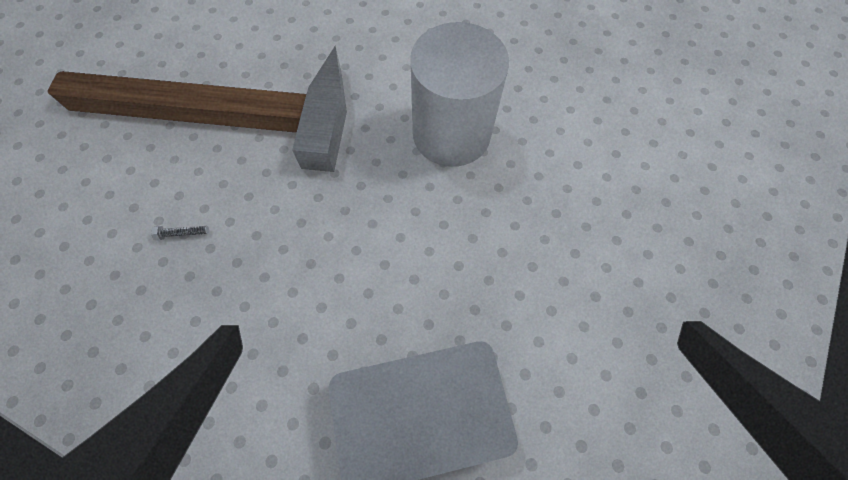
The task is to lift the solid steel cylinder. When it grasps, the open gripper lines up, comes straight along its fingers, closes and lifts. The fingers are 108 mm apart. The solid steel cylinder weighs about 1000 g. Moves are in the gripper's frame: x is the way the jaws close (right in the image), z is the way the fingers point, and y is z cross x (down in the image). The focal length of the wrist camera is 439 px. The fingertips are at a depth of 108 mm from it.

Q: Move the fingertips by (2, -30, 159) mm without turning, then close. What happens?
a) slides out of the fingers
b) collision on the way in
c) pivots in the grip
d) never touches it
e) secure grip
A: a
